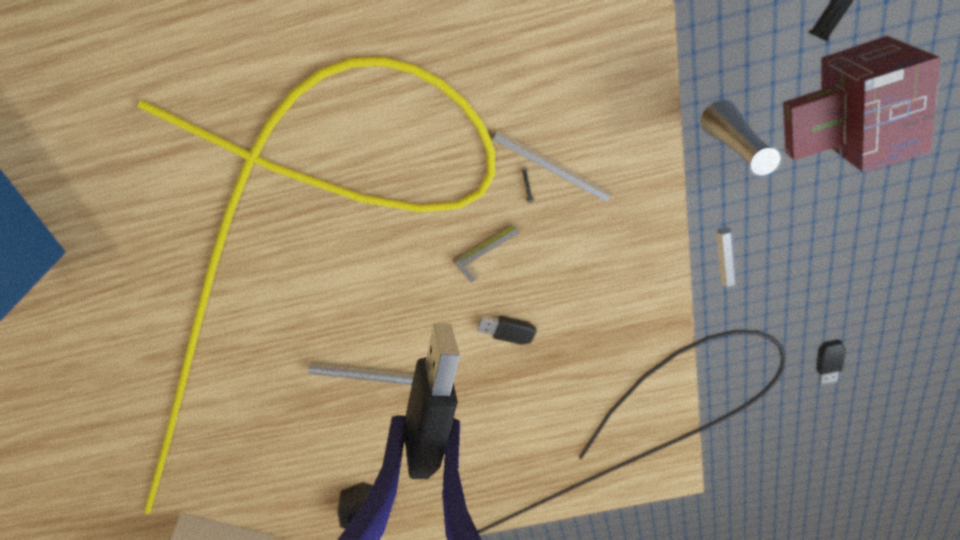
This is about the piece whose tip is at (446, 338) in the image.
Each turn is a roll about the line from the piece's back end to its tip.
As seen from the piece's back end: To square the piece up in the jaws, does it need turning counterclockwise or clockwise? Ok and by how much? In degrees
counterclockwise, 12 degrees
